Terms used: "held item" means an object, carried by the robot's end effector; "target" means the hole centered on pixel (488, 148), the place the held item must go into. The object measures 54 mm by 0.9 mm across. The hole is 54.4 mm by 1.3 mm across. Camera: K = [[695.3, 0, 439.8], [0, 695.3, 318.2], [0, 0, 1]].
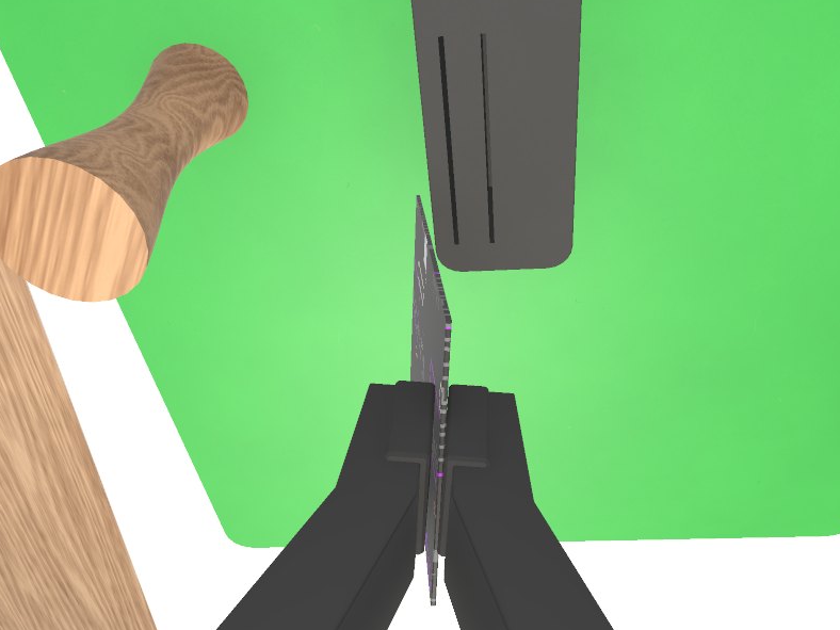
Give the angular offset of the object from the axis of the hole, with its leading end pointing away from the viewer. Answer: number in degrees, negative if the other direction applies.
15
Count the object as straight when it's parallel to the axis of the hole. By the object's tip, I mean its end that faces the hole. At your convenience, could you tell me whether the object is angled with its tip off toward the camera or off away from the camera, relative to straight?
Away
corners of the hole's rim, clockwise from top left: (480, 38), (486, 38), (494, 239), (489, 239)
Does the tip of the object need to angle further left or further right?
Further right
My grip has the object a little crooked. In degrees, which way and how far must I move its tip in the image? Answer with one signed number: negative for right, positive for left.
-7°
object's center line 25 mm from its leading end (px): (419, 328)
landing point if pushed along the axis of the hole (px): (416, 278)
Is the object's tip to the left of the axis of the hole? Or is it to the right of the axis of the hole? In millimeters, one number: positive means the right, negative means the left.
-16
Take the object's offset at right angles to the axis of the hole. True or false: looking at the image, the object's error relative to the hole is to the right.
False
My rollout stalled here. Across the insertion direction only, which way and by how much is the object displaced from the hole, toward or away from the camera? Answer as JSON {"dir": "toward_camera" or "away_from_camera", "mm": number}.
{"dir": "away_from_camera", "mm": 40}
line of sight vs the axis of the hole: 23°
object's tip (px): (414, 292)
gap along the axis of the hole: 7 mm
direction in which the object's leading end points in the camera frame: [-0.08, -0.38, 0.92]
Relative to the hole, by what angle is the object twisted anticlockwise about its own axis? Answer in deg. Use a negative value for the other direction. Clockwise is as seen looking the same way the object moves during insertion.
-8
